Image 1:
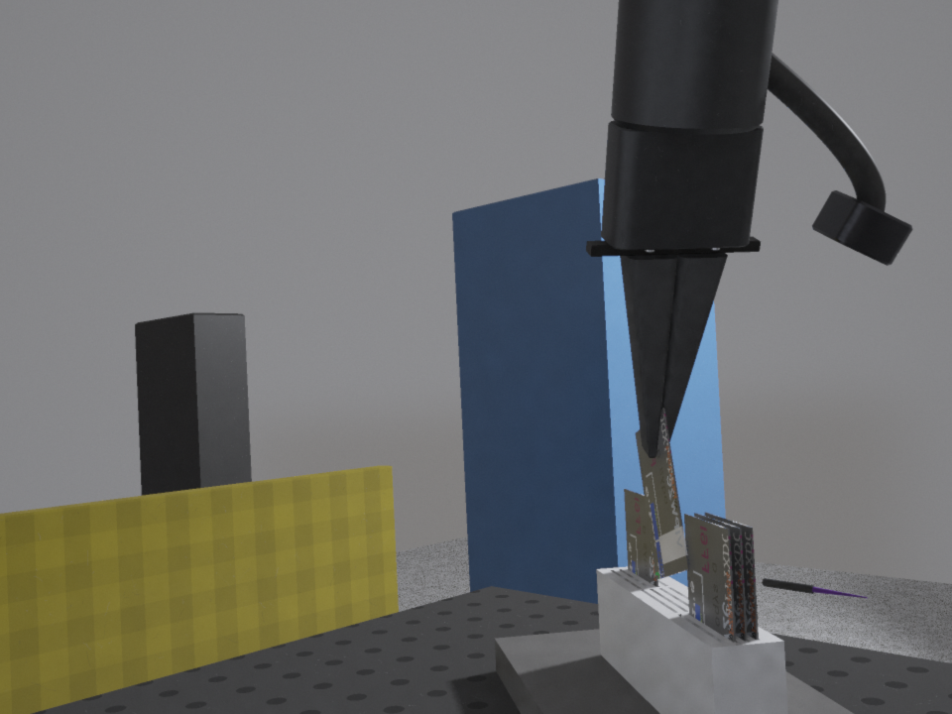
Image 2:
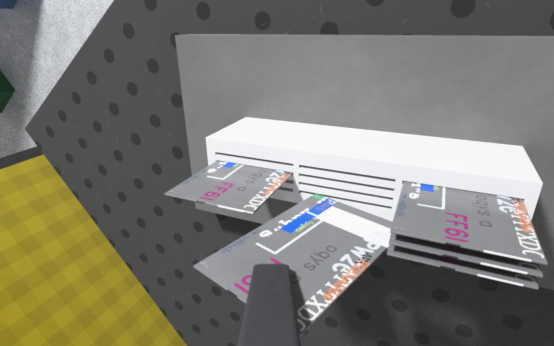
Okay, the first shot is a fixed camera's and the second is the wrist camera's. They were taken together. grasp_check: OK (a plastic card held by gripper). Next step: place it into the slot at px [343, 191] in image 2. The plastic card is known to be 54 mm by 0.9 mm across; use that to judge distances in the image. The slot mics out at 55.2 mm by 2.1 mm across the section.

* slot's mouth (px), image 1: [668, 599]
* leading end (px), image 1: [672, 575]
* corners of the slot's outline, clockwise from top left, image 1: [649, 589], [652, 588], [688, 611], [684, 611]
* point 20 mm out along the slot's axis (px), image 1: [666, 563]
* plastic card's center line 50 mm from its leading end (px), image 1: [658, 483]
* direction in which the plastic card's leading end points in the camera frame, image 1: [0.08, 0.95, -0.32]
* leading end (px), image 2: [357, 209]
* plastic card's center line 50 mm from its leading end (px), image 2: [299, 252]
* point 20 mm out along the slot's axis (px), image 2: [334, 206]
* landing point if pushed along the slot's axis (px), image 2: [363, 196]
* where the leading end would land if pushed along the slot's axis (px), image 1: [673, 604]

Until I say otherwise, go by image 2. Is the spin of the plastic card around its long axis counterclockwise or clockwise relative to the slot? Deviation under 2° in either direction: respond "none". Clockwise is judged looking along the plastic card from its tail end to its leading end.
none

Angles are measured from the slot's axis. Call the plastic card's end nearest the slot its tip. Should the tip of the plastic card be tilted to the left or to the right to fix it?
The tip should be tilted to the left.

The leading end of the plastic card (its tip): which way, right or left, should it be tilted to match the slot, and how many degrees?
Left, 16°

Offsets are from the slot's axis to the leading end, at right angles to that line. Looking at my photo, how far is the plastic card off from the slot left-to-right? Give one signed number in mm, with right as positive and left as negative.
+11.4 mm

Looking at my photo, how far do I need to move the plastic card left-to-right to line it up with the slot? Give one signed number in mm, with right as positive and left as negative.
-11.4 mm

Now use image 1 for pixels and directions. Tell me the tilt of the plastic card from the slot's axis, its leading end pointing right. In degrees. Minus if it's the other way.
6

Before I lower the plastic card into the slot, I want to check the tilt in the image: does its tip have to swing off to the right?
No
